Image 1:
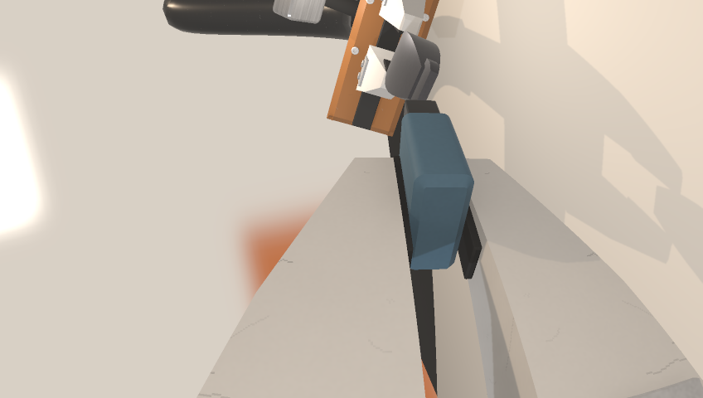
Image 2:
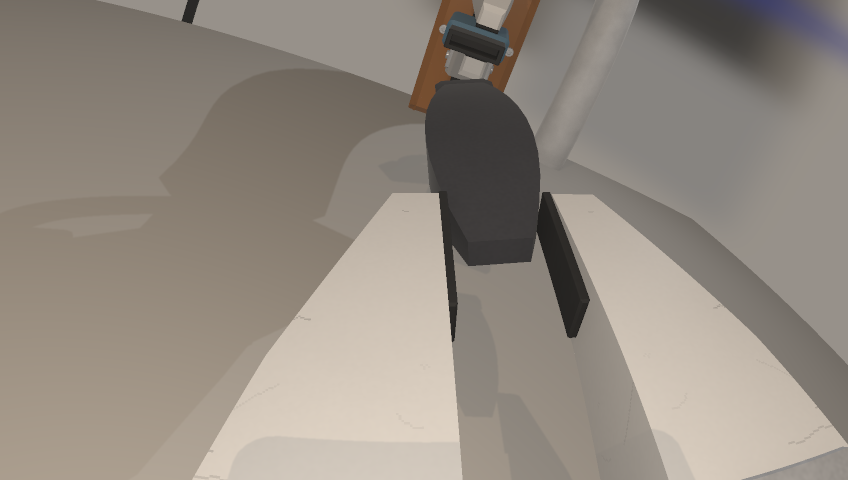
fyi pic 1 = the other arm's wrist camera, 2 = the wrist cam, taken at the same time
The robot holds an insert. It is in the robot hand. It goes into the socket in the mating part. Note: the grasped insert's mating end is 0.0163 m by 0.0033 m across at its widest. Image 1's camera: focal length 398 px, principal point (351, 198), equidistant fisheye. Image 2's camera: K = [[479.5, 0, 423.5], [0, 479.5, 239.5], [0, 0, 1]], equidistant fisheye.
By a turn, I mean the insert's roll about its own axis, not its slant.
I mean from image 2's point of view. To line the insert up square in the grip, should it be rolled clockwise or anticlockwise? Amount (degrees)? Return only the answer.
Clockwise, 4.8°
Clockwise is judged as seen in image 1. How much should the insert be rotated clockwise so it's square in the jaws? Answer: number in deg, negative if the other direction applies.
-4.8
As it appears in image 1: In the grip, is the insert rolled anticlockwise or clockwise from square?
Clockwise
